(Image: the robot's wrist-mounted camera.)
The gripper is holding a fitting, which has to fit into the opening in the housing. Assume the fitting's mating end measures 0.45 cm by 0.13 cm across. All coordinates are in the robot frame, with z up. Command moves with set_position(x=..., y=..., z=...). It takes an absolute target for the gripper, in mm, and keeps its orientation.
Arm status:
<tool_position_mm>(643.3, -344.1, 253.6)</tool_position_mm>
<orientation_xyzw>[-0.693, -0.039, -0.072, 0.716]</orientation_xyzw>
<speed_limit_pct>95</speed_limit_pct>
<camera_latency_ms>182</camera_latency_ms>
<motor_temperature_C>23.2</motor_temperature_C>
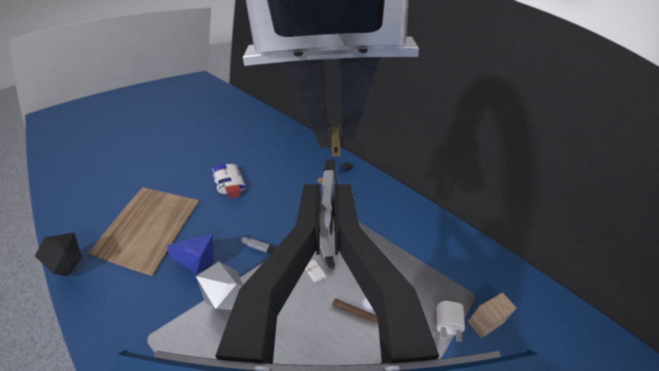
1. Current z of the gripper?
253.6
